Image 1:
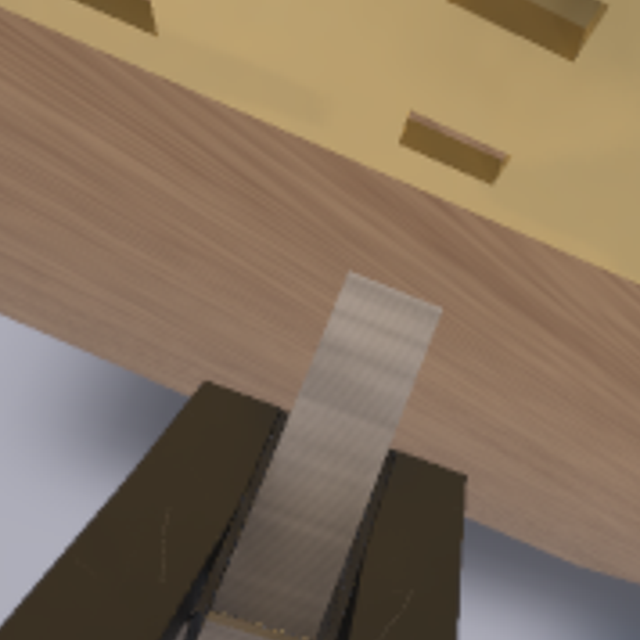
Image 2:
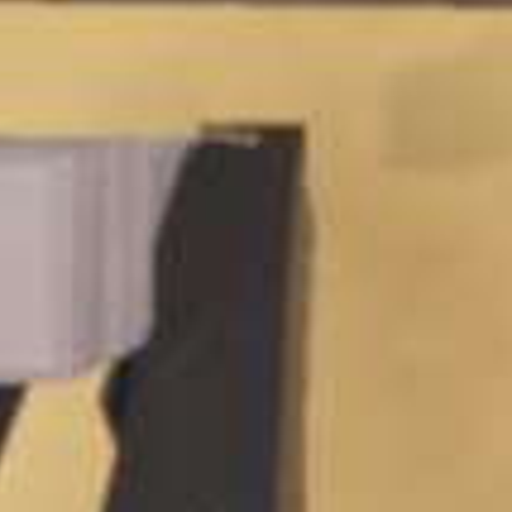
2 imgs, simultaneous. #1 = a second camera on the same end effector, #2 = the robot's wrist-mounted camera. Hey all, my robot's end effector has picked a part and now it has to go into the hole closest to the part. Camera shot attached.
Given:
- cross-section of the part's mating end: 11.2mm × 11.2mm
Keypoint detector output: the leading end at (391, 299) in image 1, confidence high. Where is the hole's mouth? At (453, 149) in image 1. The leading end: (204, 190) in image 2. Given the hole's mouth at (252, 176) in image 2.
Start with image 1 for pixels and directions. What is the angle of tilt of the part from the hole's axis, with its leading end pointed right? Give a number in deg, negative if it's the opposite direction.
0
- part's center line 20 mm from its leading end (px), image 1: (329, 455)
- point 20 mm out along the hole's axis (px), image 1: (395, 297)
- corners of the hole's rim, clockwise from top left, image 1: (409, 109), (512, 156), (492, 185), (398, 143)
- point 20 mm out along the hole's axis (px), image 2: (203, 190)
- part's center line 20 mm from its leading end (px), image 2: (141, 209)
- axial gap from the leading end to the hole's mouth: 20 mm
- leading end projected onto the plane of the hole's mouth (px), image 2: (254, 174)
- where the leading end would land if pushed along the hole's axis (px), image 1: (451, 149)

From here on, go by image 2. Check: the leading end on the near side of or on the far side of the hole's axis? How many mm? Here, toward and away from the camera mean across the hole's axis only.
0 mm

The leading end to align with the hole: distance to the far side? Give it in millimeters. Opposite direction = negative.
0
